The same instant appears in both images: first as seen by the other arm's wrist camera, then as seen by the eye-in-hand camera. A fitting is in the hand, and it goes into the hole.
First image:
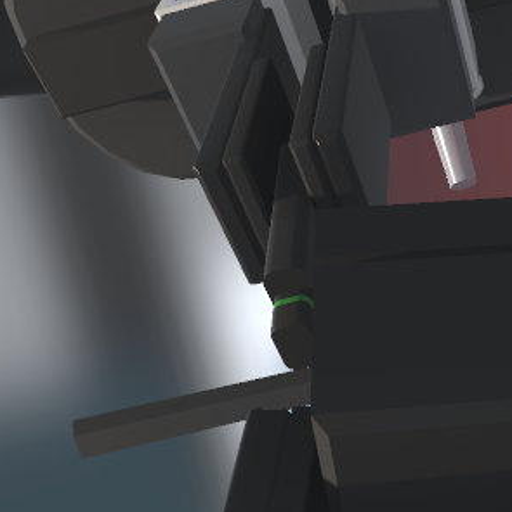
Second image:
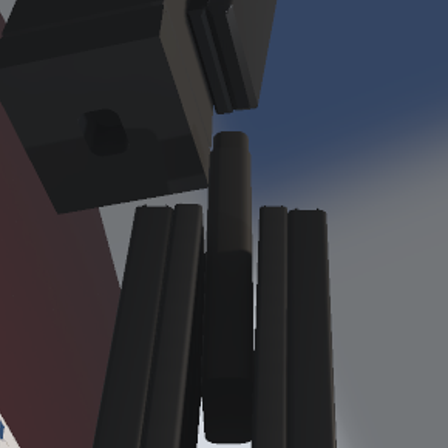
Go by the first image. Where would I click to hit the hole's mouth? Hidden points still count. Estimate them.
[433, 297]

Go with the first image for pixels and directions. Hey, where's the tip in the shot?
[296, 347]

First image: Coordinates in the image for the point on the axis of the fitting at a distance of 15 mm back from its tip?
[303, 258]

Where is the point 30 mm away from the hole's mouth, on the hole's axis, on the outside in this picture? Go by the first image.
[413, 127]

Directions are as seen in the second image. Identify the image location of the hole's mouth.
[104, 133]

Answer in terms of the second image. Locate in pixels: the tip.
[231, 149]

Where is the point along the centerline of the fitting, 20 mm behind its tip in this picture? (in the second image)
[229, 295]

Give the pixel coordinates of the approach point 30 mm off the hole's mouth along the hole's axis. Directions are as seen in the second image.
[56, 360]

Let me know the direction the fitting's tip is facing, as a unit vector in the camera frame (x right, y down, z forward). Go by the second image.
[-0.01, -0.72, 0.69]

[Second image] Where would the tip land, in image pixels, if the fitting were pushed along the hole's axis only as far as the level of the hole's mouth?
[231, 147]

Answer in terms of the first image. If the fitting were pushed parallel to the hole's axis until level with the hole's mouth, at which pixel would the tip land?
[296, 349]

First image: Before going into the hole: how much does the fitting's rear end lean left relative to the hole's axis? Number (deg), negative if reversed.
-0.9

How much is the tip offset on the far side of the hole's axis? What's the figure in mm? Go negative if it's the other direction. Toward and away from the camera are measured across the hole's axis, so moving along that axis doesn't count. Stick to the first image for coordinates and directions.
+5.6

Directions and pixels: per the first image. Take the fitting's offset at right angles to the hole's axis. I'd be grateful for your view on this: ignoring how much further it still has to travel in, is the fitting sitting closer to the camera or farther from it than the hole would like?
farther

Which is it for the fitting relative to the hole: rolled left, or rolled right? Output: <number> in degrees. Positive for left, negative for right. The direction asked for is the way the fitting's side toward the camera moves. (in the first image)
+12.5

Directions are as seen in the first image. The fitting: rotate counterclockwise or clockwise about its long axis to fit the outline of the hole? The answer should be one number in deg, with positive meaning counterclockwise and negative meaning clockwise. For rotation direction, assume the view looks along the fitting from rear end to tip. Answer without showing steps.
+12.5

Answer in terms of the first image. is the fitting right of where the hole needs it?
no

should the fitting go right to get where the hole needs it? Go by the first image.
yes
